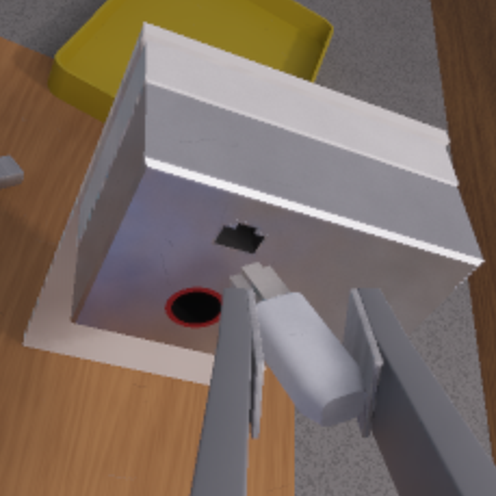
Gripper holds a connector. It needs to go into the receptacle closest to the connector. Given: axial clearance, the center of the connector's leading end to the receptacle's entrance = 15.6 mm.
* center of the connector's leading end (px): (249, 280)
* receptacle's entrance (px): (239, 239)
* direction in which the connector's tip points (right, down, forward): [-0.38, -0.60, 0.70]
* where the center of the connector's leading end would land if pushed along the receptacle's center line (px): (245, 238)

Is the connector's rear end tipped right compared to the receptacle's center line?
yes

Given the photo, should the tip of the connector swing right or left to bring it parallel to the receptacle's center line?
right

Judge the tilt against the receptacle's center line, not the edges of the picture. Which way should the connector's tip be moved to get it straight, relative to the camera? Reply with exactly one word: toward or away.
toward

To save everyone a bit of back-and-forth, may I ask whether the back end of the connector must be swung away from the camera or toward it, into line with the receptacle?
Away

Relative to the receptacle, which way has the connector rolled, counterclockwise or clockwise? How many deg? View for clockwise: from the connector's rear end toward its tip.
counterclockwise, 22°

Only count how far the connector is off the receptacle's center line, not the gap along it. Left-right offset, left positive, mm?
-1.7 mm

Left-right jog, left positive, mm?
1.7 mm

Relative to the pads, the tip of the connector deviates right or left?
left
